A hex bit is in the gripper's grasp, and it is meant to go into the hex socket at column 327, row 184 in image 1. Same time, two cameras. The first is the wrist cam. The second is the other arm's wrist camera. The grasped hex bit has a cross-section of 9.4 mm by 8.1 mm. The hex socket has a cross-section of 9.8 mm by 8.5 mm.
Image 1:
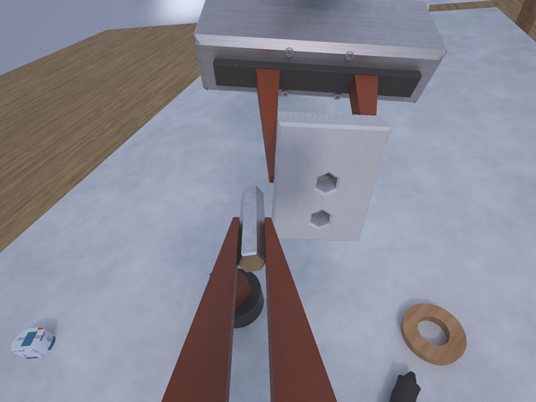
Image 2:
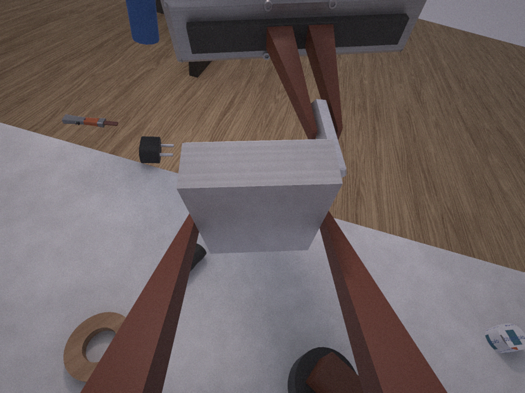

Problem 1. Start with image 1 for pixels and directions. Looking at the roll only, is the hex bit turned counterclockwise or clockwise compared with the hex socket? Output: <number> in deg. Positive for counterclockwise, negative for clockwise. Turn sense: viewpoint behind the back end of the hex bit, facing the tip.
-19

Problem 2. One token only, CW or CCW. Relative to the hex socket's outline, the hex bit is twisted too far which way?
CW

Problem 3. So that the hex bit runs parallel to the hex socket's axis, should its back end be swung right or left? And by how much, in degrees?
left, 3 degrees

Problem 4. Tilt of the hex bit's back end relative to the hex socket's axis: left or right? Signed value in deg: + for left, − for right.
-3

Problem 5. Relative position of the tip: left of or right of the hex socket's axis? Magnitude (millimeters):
left, 31 mm

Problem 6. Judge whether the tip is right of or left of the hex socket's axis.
left

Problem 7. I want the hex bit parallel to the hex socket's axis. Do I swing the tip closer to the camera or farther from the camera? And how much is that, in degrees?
farther, 1 degree
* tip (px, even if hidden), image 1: (252, 194)
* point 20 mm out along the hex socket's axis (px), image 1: (335, 211)
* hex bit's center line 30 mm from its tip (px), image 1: (251, 243)
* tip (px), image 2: (336, 175)
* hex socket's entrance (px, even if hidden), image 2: (256, 183)
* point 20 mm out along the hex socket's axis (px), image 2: (254, 141)
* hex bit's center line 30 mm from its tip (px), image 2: (321, 119)
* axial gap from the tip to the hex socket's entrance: 5 mm
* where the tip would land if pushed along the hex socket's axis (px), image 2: (338, 186)
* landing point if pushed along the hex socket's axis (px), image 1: (253, 188)

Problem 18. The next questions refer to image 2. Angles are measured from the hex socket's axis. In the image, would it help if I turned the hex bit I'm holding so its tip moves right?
No

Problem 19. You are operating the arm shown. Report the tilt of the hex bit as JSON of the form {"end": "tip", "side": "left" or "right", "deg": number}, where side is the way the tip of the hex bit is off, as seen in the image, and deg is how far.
{"end": "tip", "side": "right", "deg": 3}
